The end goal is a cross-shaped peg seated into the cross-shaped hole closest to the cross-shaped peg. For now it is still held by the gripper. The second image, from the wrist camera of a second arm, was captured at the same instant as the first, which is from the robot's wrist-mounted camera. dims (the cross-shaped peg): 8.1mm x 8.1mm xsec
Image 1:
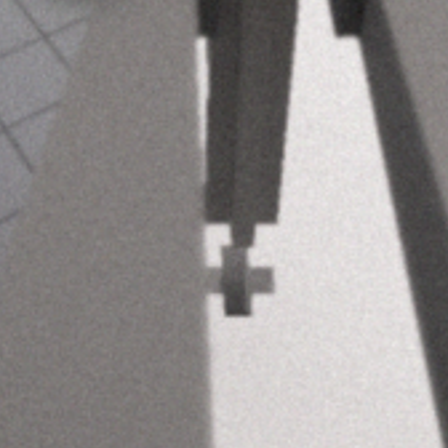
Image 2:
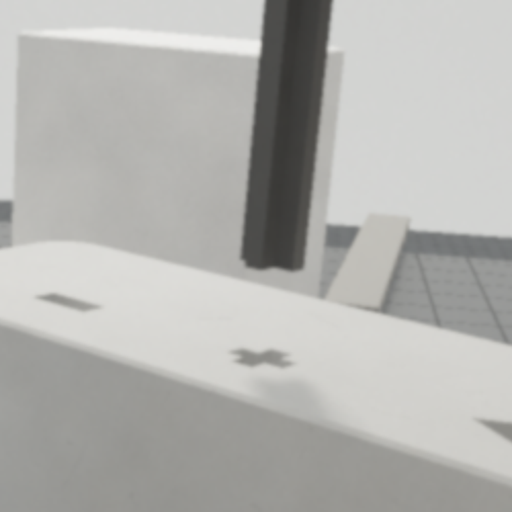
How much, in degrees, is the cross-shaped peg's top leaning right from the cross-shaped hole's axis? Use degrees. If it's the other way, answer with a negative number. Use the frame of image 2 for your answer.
0
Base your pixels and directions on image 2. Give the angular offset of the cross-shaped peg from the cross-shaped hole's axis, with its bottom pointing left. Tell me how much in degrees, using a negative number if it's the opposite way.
0
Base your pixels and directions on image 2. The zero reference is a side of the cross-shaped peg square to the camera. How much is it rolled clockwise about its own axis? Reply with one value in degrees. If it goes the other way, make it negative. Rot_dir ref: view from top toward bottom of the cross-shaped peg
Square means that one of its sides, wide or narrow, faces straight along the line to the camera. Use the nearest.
35
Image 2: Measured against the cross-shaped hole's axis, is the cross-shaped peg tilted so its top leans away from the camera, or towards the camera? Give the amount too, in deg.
0 deg
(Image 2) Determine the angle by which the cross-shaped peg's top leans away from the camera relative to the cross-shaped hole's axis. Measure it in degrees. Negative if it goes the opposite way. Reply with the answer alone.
0
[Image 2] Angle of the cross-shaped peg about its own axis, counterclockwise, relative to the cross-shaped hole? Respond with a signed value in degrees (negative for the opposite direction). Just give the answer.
0
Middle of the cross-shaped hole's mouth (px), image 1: (236, 279)
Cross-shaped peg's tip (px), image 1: (240, 214)
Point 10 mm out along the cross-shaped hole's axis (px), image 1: (239, 226)
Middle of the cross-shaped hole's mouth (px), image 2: (261, 357)
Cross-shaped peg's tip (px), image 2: (271, 264)
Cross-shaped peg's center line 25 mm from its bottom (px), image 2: (292, 60)
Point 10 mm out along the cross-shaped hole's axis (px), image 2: (269, 282)
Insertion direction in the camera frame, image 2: [-0.04, 0.94, 0.33]
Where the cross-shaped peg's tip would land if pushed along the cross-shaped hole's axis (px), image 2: (262, 358)
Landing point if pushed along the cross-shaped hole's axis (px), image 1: (235, 281)
